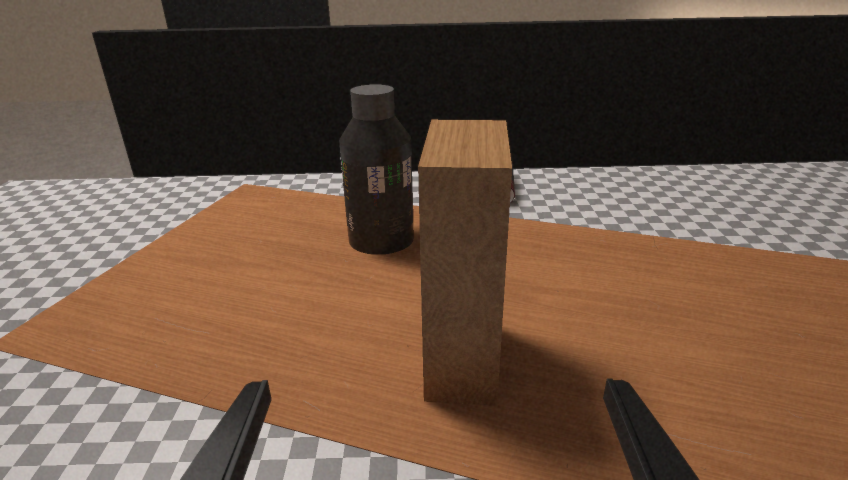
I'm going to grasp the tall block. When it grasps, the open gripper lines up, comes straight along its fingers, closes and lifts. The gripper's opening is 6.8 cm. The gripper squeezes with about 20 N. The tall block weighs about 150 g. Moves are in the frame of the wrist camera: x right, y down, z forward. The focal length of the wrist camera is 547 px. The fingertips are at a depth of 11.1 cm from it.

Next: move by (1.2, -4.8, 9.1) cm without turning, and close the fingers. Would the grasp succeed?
No

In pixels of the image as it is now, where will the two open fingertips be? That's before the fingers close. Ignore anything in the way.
(372, 192) and (556, 189)
